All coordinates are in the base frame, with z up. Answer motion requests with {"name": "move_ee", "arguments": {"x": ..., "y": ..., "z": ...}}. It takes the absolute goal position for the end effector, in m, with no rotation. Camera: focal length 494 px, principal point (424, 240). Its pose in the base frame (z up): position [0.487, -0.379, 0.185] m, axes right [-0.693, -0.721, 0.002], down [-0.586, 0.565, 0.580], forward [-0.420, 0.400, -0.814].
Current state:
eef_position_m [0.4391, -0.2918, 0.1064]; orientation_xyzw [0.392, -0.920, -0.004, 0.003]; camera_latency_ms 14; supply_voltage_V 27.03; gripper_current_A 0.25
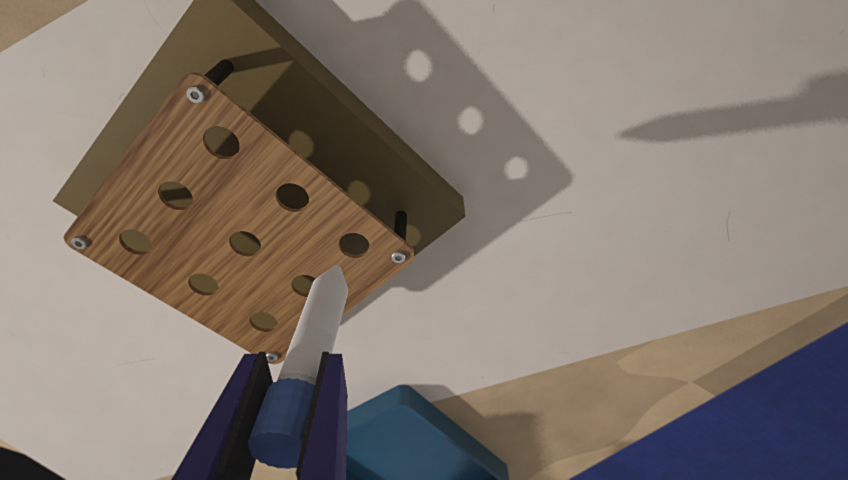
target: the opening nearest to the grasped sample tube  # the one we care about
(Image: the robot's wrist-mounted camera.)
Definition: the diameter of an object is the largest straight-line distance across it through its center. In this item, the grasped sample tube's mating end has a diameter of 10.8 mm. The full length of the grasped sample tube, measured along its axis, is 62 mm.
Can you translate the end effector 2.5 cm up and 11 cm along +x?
{"name": "move_ee", "arguments": {"x": 0.5491, "y": -0.2918, "z": 0.1314}}
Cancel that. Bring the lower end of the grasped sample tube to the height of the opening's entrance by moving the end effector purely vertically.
{"name": "move_ee", "arguments": {"x": 0.4391, "y": -0.2918, "z": 0.0820}}
